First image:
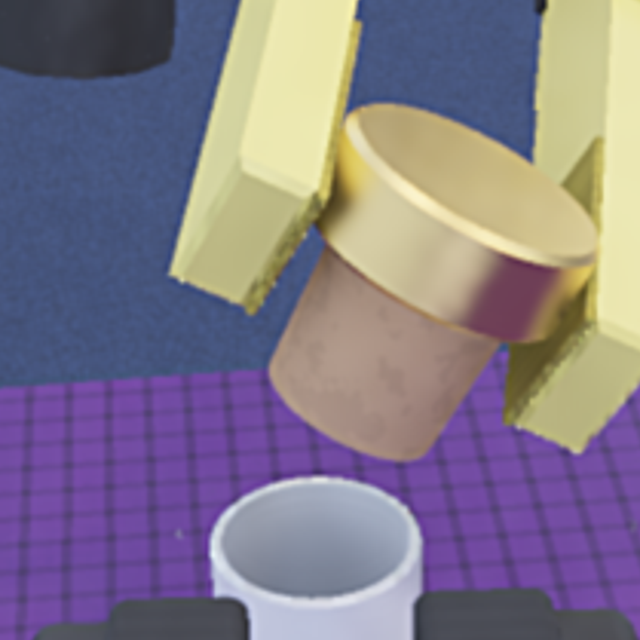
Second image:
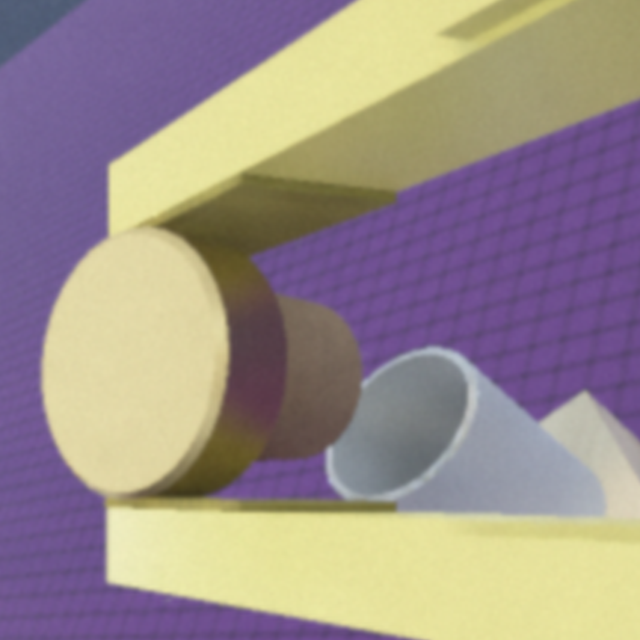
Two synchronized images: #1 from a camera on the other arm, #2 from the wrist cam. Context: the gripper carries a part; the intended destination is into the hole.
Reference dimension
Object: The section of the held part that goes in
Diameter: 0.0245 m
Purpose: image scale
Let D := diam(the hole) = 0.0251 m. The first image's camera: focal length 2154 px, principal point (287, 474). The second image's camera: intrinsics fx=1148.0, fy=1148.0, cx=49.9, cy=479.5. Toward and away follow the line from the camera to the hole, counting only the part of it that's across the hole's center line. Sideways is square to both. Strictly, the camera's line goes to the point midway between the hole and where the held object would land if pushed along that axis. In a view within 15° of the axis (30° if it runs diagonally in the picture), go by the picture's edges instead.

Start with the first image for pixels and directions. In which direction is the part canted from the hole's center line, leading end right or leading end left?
left

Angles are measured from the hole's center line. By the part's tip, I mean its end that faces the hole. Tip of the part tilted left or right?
Left

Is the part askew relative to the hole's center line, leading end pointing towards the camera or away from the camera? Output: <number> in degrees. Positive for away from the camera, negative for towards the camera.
-6
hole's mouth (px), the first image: (315, 538)
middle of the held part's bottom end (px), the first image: (350, 404)
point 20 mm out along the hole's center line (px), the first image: (311, 413)
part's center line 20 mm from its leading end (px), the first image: (424, 273)
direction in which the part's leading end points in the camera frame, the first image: [-0.44, 0.78, 0.45]
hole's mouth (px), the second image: (396, 423)
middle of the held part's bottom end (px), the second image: (296, 381)
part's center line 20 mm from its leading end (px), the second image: (199, 371)
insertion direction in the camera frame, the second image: [0.76, 0.47, 0.45]
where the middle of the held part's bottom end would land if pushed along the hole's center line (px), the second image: (388, 452)
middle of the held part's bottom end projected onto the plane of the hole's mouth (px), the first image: (354, 536)
